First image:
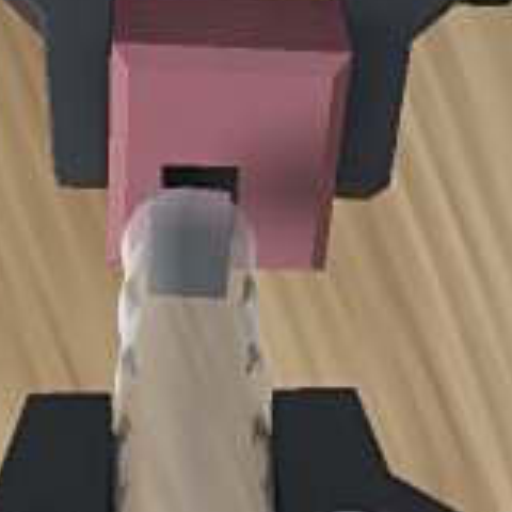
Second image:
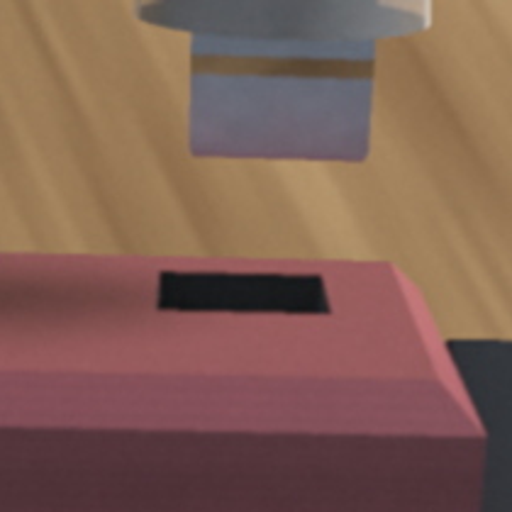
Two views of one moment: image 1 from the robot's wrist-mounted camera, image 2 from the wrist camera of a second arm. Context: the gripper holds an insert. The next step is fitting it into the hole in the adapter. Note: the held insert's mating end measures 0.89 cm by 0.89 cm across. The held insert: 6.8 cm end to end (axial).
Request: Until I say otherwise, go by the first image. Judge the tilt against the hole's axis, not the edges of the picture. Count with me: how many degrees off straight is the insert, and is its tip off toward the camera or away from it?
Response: 3 degrees, away from the camera.
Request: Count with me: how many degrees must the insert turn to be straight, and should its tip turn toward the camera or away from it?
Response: 3 degrees, toward the camera.
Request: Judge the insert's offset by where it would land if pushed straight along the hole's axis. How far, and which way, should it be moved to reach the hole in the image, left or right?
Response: 1.4 mm right
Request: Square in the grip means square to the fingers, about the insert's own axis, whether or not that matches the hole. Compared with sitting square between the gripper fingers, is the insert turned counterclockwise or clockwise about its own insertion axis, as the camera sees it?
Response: Clockwise
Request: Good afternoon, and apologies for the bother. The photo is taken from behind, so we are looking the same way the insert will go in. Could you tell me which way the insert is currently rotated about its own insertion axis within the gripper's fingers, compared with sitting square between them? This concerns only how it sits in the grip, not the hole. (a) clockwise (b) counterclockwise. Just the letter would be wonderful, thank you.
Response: a
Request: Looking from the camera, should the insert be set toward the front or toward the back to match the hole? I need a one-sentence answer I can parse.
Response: It should be set toward the back.
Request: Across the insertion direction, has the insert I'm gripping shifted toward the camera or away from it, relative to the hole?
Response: It has shifted toward the camera.
